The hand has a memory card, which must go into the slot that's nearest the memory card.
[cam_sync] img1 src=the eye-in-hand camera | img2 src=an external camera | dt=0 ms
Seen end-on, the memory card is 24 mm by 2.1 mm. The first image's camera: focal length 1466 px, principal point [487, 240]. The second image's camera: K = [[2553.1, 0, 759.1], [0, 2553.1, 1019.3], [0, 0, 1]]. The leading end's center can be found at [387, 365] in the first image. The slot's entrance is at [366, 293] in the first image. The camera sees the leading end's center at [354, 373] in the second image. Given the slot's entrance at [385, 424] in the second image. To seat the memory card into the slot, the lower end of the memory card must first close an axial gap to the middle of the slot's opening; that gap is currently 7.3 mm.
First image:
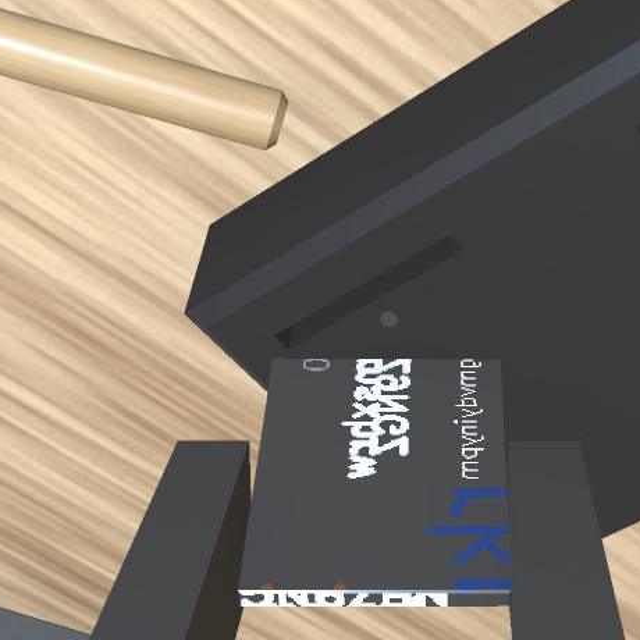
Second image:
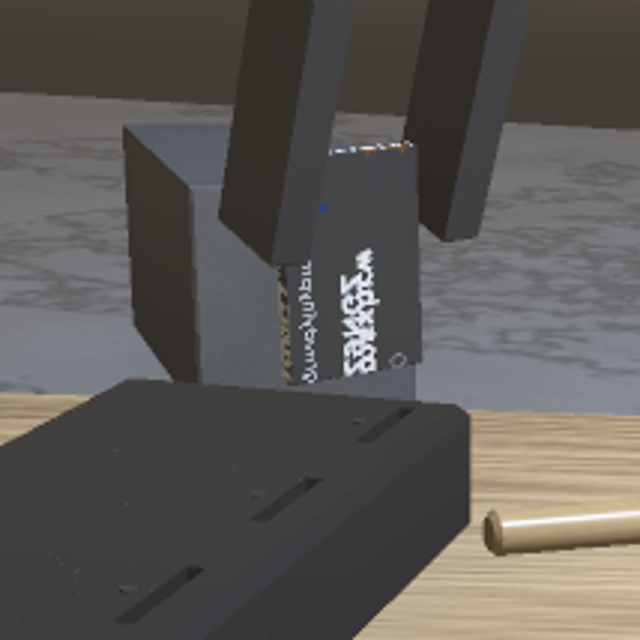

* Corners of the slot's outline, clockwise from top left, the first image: [273, 335], [450, 233], [464, 249], [287, 349]
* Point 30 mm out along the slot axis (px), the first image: [339, 495]
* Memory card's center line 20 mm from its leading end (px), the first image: [380, 501]
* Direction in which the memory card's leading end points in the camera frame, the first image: [-0.02, -0.58, 0.82]
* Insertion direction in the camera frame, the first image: [0.02, -0.59, 0.81]
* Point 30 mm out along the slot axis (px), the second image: [382, 218]
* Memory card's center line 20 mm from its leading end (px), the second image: [348, 236]
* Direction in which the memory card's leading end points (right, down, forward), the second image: [-0.03, 0.88, 0.47]
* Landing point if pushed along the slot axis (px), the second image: [355, 422]
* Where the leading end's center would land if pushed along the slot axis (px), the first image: [391, 321]
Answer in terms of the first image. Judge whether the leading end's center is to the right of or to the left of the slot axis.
Right
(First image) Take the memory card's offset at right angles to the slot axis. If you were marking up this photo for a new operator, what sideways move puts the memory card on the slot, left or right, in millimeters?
Left, 3 mm
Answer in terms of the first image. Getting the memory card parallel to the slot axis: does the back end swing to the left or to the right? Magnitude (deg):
2° left
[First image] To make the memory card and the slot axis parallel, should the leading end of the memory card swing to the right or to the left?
Right
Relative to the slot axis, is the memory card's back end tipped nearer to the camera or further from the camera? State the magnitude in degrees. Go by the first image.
1° nearer
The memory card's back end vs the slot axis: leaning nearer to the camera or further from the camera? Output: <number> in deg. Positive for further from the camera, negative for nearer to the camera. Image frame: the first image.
-1
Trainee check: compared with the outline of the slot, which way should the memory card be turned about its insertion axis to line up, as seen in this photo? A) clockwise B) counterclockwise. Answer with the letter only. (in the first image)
B
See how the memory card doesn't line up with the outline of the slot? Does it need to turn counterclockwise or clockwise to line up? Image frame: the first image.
counterclockwise
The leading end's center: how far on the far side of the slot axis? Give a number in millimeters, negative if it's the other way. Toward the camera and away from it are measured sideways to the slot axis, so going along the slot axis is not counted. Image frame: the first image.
+4
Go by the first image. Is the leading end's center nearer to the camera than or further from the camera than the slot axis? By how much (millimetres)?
4 mm further
